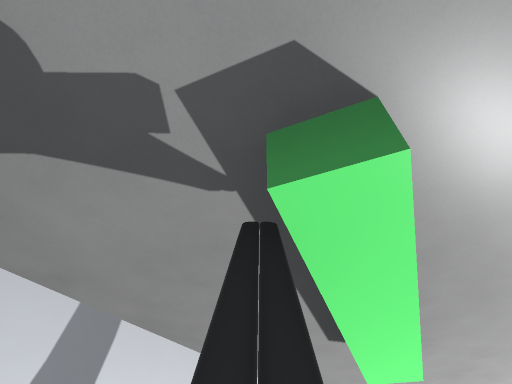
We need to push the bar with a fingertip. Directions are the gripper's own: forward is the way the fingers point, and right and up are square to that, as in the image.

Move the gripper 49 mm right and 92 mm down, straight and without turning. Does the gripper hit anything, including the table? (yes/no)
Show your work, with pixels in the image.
Path of the gripper's tip: (259, 225) to (342, 330)
Height above the table: 14 mm to 14 mm
After 43 mm, a finger hits the bar at (327, 306).
Answer: yes
